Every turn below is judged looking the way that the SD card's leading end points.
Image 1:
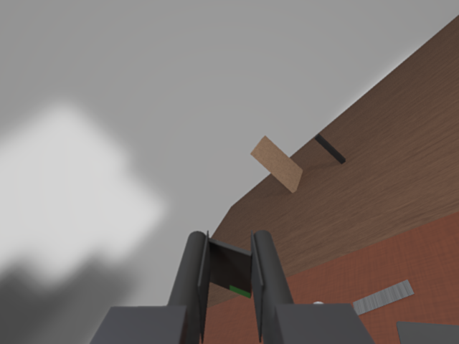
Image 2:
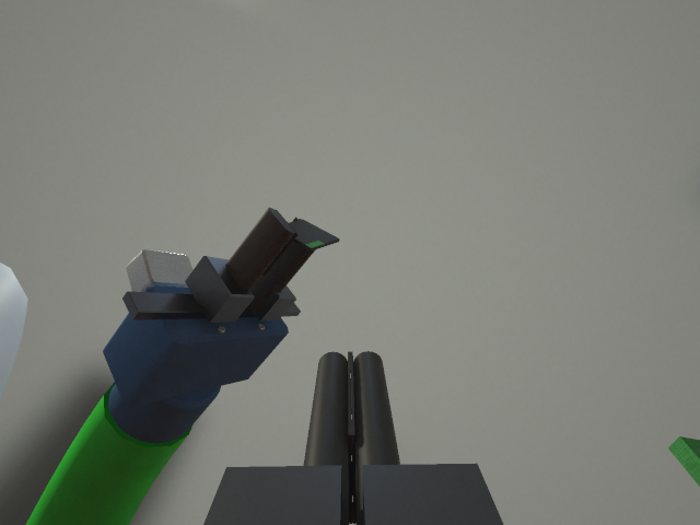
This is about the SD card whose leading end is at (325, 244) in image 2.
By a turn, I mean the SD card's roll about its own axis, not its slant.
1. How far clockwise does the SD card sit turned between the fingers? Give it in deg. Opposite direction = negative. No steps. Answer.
25
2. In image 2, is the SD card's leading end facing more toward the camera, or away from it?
Toward
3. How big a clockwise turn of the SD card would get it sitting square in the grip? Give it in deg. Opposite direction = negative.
-25
